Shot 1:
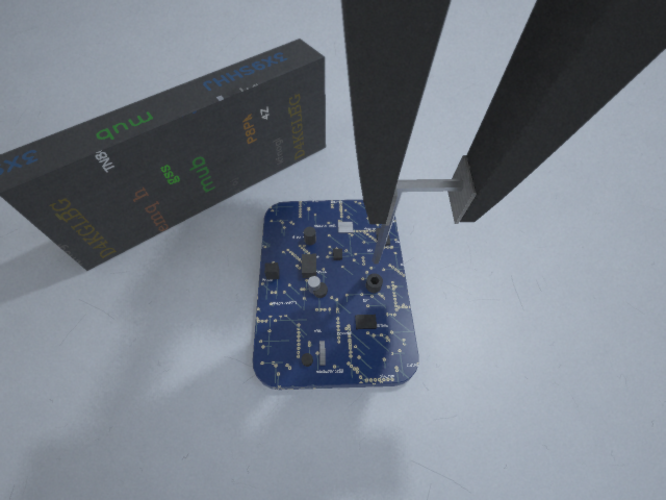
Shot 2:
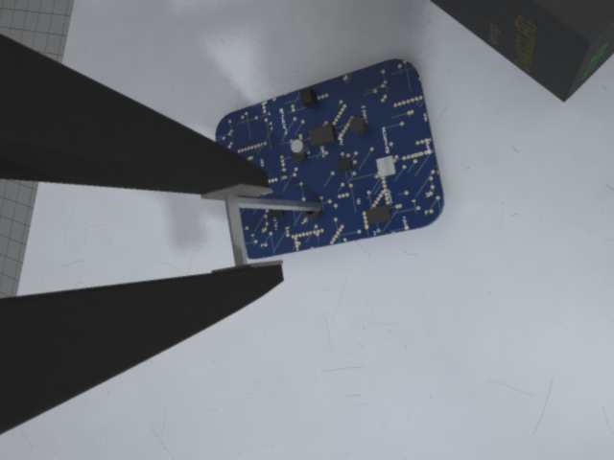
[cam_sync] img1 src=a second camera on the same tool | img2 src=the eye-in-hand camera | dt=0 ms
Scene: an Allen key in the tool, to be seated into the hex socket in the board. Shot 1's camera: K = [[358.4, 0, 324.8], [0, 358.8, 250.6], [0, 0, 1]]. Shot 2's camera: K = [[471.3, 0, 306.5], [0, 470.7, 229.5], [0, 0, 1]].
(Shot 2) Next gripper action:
Swing the Allen key's back end 3° up in the image and 6° towards the camera, pivoting on its tip. Move the Allen key 2 mm down in the image and 6 mm away from the camera. Then push it straight in.
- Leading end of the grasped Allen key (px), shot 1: (375, 260)
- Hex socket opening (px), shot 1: (374, 280)
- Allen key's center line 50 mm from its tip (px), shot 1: (393, 201)
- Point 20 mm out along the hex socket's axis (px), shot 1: (379, 258)
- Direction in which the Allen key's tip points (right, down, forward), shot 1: [0.00, 0.44, 0.90]
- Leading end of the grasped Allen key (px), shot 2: (318, 206)
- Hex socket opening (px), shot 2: (310, 209)
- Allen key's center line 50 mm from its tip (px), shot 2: (248, 202)
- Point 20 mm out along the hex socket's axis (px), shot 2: (291, 207)
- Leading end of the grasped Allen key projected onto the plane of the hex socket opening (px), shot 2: (324, 207)
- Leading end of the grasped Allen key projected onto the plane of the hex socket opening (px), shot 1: (374, 268)

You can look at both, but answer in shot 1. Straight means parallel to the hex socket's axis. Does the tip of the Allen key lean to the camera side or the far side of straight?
It leans to the far side, by 6°.

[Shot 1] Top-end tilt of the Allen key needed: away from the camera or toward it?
The top end needs tilting 6° away from the camera.
